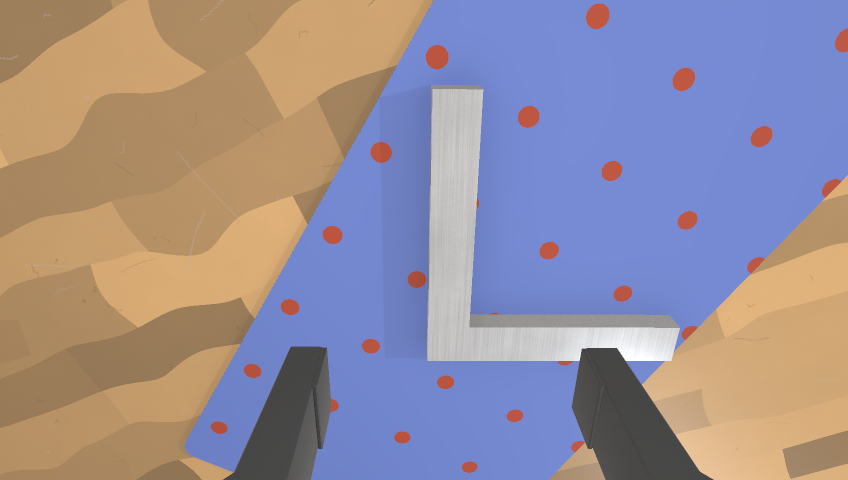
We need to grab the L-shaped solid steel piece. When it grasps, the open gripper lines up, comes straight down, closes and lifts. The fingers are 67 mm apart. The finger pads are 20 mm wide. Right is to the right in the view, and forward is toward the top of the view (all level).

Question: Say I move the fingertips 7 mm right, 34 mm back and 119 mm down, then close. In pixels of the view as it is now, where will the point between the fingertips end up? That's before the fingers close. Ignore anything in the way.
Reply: (449, 277)

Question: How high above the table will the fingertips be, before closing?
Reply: 6 mm

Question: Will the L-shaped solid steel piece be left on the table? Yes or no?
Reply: No
